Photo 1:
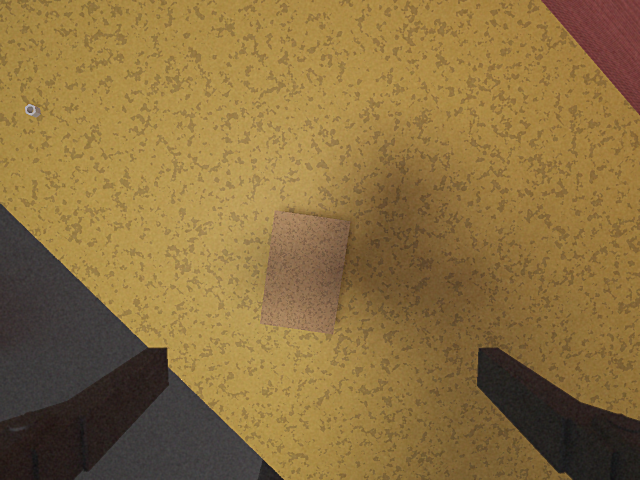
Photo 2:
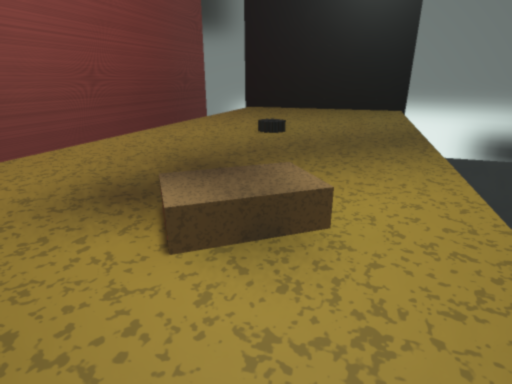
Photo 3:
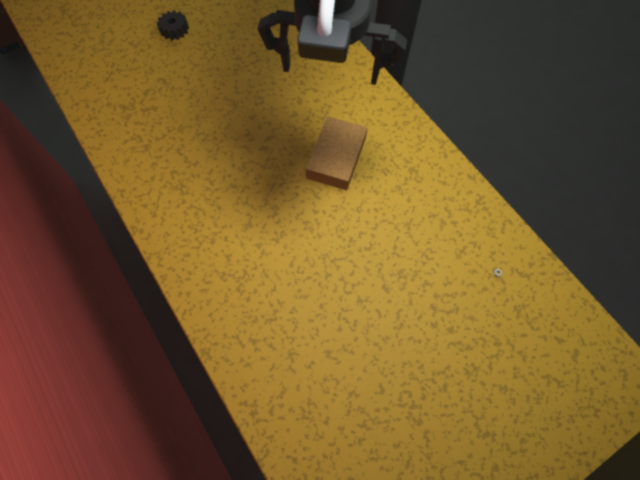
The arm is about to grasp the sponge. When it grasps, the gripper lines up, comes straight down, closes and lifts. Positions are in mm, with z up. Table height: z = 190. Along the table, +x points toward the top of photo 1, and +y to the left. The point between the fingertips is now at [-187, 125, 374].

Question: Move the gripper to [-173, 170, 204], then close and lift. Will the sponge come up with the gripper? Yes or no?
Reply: No
